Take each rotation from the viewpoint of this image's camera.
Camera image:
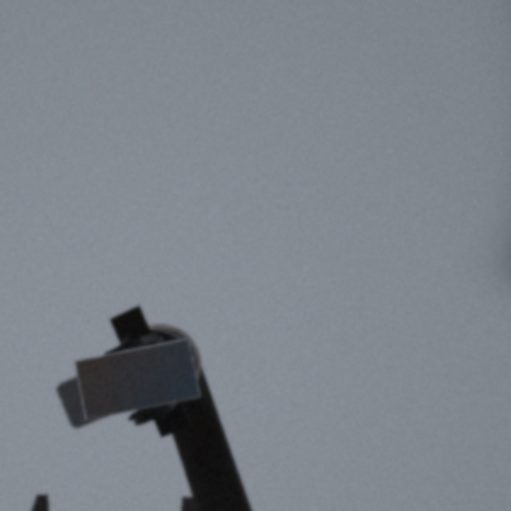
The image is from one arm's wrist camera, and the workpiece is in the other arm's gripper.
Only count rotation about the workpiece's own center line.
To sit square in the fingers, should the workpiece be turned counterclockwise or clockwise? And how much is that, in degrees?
Counterclockwise, 12 deg
